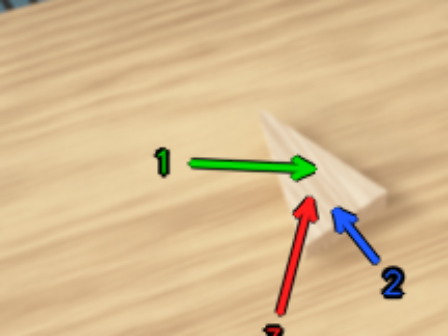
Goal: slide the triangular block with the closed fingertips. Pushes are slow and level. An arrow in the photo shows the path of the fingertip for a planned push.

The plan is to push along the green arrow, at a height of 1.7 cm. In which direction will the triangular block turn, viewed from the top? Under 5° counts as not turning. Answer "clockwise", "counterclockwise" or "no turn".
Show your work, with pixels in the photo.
The push goes from [192, 163] to [312, 168].
In the photo, it goes mostly right.
The center of mass is at [315, 187]. Projected to the push's height, it's at [315, 182].
The push's line passes above the center of mass.
Pushing right, above the center of mass, turns it clockwise.
Answer: clockwise
